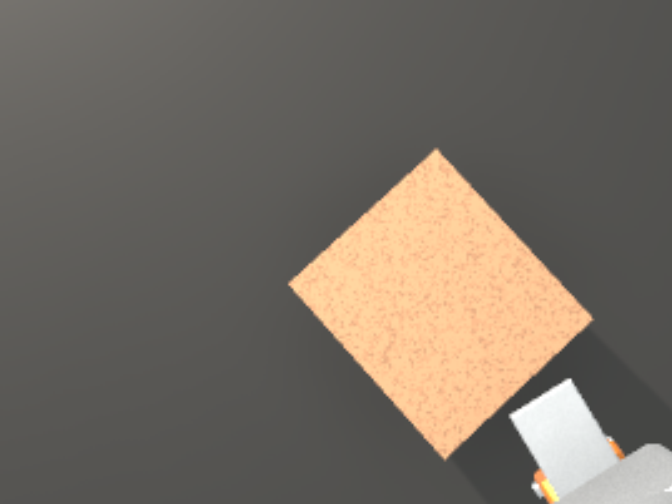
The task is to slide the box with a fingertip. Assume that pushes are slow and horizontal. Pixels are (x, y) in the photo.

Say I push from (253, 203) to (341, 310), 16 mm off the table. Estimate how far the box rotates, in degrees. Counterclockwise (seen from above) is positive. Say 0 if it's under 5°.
35
